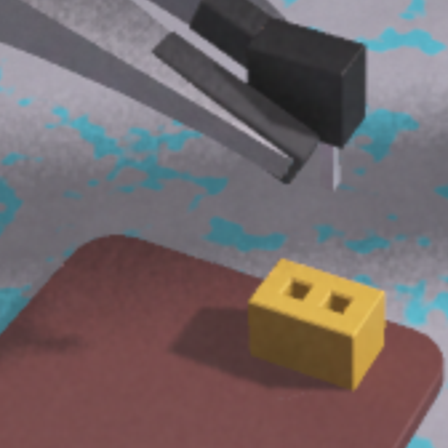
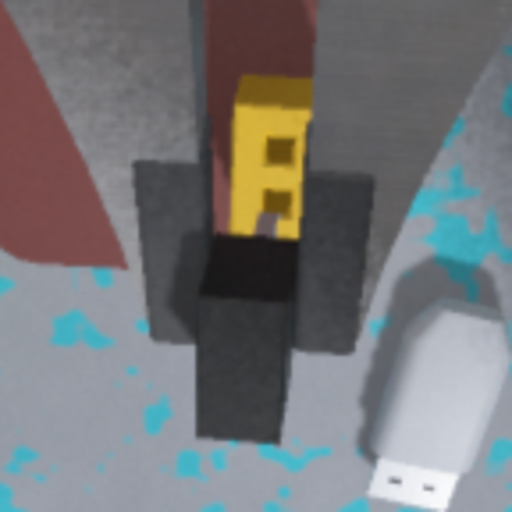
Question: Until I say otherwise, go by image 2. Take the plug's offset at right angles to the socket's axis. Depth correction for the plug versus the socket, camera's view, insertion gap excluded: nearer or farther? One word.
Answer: farther
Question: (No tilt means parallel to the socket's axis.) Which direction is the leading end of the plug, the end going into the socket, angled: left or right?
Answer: right
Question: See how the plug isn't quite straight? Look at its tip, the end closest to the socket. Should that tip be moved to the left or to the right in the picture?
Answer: Left
